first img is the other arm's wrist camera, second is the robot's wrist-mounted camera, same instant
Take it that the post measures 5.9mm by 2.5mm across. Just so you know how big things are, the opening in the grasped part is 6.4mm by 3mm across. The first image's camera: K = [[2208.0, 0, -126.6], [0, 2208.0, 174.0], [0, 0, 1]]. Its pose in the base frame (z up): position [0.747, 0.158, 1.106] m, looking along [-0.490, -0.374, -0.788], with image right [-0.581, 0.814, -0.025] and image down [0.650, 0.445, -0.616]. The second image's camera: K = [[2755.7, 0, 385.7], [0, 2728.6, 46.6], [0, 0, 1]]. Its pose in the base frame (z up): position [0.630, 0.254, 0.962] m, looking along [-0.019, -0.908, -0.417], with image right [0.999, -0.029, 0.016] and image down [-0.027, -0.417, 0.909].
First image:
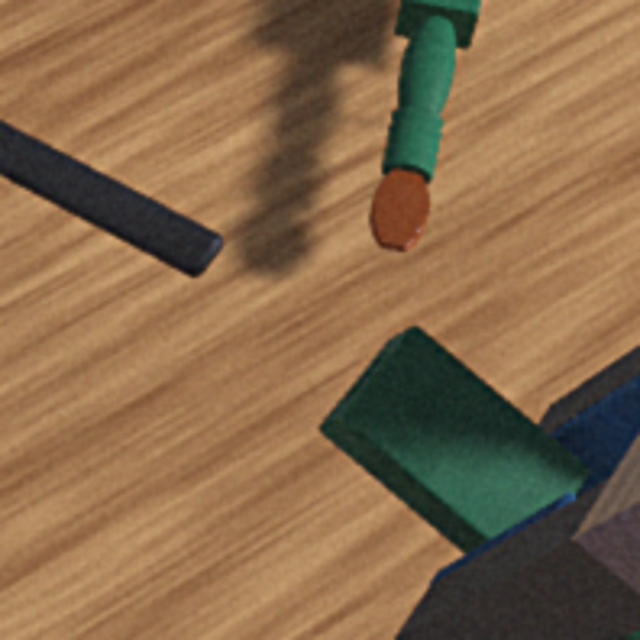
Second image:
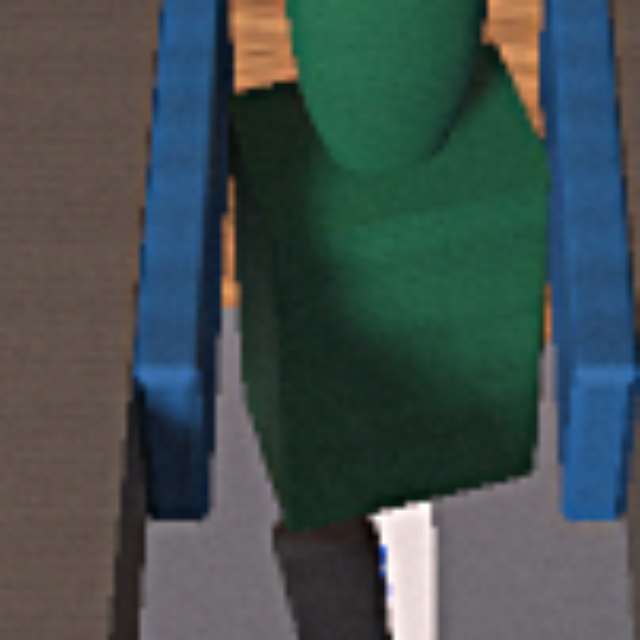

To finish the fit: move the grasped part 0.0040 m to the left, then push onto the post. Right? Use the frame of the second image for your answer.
Not yet. Swing the grasped part's rear end 19° toward the bottom of the picture, pivoting on its leading end. Twist it 16° clockwise, as seen from its rear end. Then make that move, and guide it straight on.
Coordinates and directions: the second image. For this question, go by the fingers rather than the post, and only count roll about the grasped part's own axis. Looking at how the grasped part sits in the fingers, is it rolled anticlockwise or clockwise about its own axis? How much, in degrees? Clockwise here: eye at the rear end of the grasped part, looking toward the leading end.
16° anticlockwise
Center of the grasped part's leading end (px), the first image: [365, 376]
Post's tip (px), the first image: [212, 259]
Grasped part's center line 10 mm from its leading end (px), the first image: [445, 444]
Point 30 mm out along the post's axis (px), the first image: [483, 402]
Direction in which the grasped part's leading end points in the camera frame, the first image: [-0.76, -0.64, 0.11]
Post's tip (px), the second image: [324, 532]
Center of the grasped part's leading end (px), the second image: [387, 433]
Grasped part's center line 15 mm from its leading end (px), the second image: [387, 234]
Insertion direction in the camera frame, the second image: [0.03, 0.42, 0.91]
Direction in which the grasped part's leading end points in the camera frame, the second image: [0.00, 0.70, 0.72]
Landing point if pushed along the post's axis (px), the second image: [397, 535]
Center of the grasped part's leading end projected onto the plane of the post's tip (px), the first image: [192, 284]
